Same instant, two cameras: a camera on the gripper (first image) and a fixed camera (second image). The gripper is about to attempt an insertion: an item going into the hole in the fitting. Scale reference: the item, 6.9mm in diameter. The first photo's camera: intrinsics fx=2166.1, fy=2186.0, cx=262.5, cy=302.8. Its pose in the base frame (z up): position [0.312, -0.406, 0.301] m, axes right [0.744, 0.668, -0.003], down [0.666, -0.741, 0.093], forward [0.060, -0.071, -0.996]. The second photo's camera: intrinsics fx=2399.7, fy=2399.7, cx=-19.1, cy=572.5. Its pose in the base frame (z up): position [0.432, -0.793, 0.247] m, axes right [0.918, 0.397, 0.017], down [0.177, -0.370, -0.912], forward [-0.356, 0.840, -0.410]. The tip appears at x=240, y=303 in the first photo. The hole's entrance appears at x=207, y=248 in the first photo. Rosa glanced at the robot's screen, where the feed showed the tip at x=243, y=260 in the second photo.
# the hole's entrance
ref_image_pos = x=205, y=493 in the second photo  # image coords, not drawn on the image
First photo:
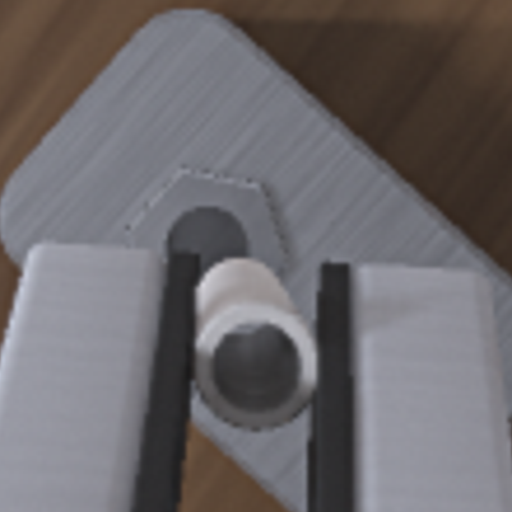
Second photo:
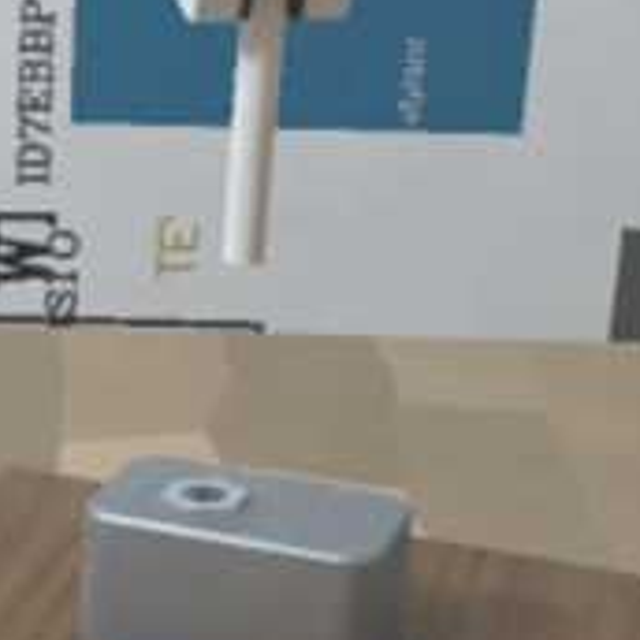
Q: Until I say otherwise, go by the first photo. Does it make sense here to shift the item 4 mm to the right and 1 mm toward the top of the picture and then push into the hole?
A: No. That move goes the wrong way. Move the item 4 mm to the left and 1 mm toward the top of the picture. Then slide it straight in.
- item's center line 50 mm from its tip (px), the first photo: x=255, y=361
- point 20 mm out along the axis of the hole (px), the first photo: x=200, y=263
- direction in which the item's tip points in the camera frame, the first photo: [-0.03, -0.06, 1.00]
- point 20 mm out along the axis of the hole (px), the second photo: x=211, y=385
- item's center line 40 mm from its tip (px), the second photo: x=262, y=17
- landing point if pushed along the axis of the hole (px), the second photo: x=228, y=494
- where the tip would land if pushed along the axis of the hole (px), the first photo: x=246, y=262
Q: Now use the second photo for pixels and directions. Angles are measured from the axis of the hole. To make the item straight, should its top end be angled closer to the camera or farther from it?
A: It should be angled closer to the camera.
